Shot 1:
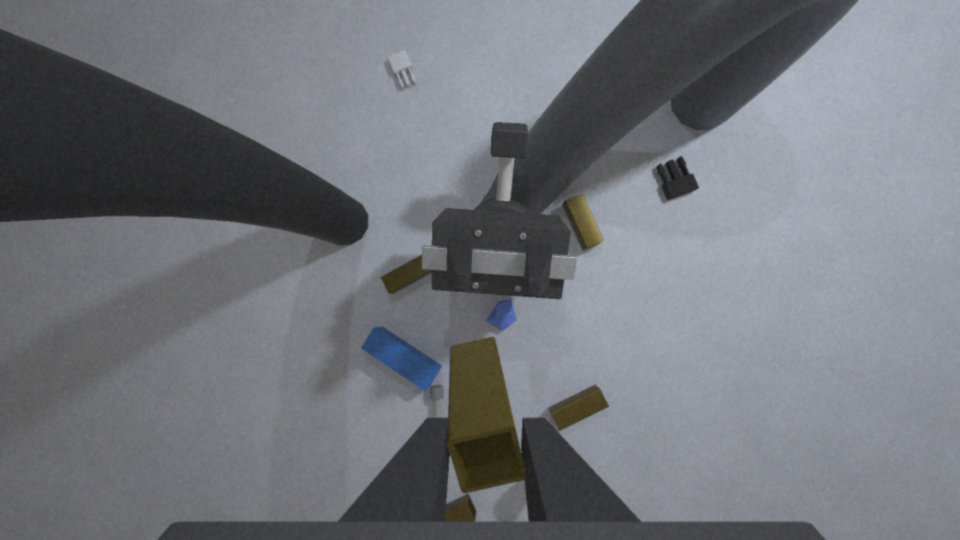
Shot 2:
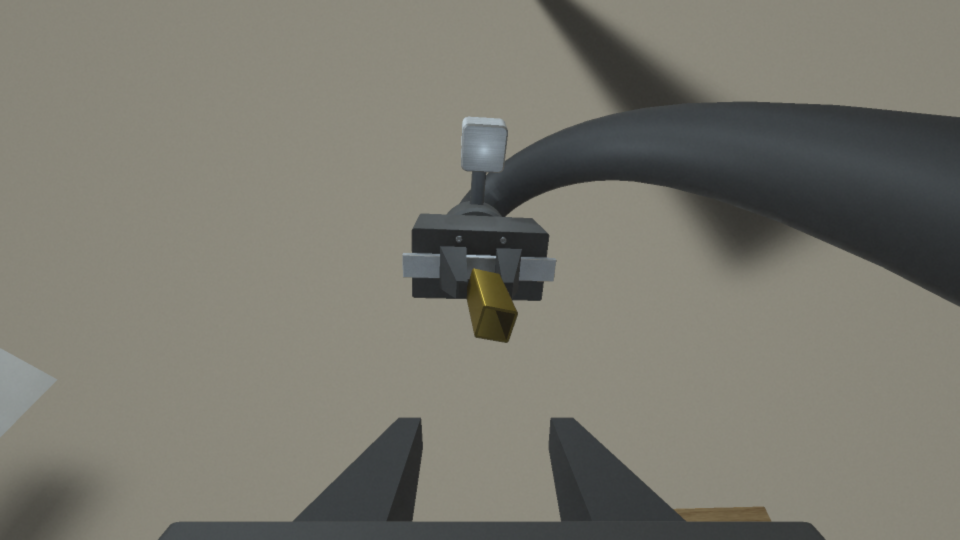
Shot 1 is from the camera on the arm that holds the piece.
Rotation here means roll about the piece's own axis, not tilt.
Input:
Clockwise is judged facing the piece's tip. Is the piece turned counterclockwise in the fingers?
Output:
no
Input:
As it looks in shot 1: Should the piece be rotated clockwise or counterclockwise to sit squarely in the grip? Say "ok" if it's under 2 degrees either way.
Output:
clockwise
